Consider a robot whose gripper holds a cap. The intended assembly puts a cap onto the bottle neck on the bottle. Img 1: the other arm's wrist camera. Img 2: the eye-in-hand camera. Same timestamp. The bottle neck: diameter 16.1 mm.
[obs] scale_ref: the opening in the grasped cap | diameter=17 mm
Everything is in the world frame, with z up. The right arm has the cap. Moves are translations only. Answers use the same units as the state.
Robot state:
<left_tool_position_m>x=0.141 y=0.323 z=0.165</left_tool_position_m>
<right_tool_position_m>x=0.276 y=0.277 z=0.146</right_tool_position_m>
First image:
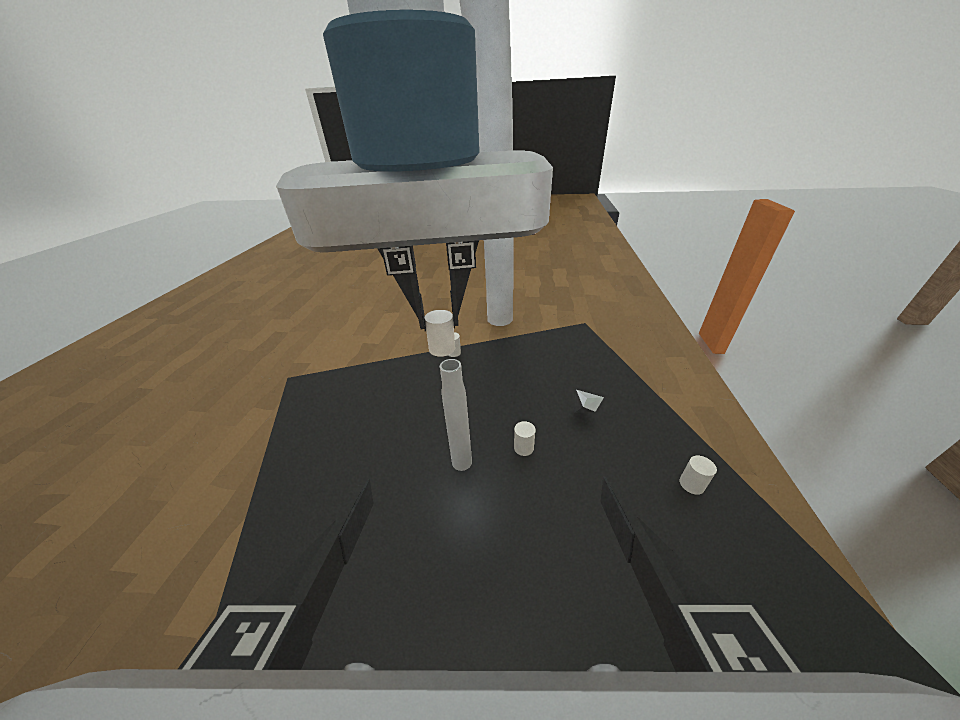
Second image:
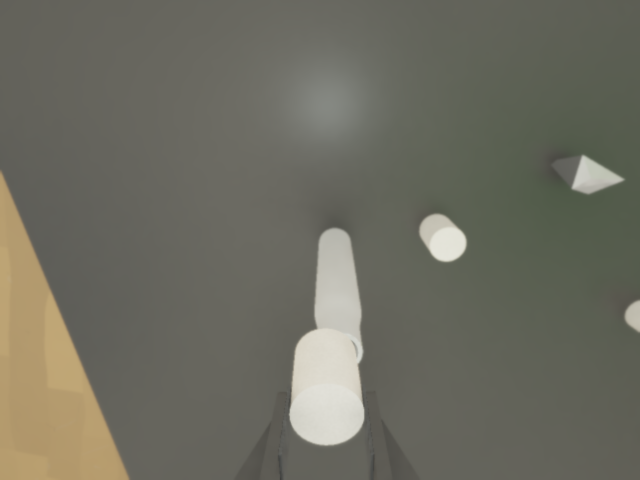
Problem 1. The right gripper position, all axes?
x=0.276 y=0.277 z=0.146
